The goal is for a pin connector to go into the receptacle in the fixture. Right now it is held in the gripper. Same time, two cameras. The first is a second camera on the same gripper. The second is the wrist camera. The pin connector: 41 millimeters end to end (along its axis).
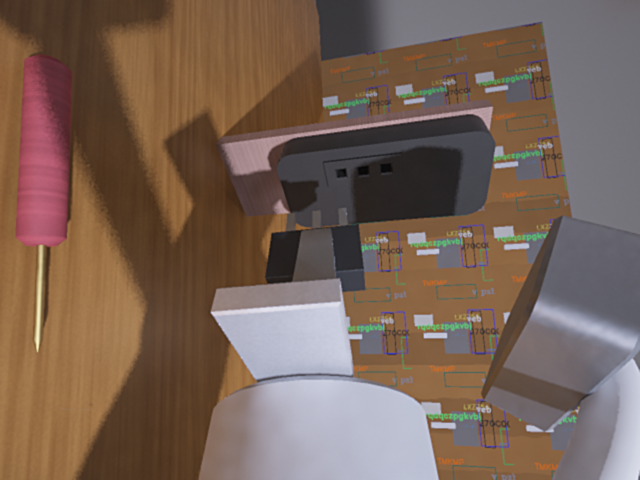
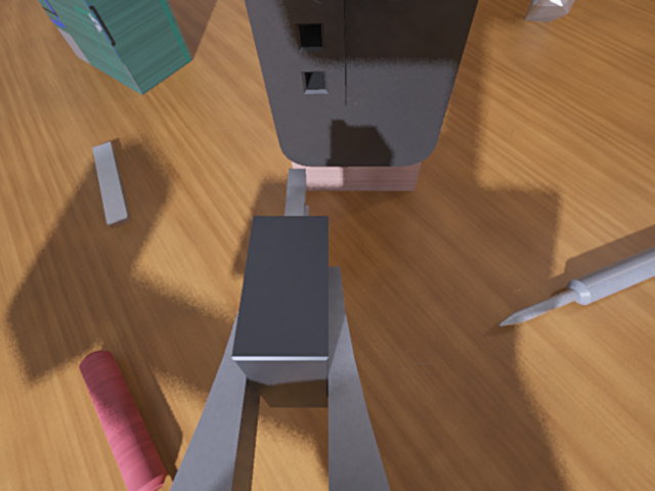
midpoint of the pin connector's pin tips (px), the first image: (317, 213)
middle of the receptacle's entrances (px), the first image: (363, 171)
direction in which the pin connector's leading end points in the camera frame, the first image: [0.00, -0.71, 0.70]
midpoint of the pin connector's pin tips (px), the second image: (301, 210)
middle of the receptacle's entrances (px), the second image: (310, 38)
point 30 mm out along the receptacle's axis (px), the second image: (300, 127)
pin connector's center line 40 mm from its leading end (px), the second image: (292, 382)
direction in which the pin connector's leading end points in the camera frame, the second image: [0.00, -0.83, 0.56]
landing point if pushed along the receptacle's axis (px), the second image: (310, 111)
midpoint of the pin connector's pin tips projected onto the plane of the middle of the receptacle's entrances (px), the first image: (323, 172)

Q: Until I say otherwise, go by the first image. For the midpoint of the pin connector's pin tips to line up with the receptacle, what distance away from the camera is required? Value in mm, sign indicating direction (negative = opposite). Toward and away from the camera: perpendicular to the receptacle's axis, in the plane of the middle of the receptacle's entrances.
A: -2.6

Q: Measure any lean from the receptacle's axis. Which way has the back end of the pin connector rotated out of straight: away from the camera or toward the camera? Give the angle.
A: Away from the camera, 2°

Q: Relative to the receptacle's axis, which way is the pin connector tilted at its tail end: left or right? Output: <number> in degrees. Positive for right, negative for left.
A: 6

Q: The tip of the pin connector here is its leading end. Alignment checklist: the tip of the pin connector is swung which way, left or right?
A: left

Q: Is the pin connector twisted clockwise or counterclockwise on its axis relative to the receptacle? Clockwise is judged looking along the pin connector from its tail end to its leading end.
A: clockwise

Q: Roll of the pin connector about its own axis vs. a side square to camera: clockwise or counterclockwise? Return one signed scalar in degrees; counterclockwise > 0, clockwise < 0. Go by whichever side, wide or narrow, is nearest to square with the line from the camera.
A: 9

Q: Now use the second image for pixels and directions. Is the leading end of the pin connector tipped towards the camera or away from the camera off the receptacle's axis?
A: away

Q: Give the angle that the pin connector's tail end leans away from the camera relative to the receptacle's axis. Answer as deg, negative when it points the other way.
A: -6

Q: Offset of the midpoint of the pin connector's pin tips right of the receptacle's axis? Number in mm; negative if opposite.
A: 2.0

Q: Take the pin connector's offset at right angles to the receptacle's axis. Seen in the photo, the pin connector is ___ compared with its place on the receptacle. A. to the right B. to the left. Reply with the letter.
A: A
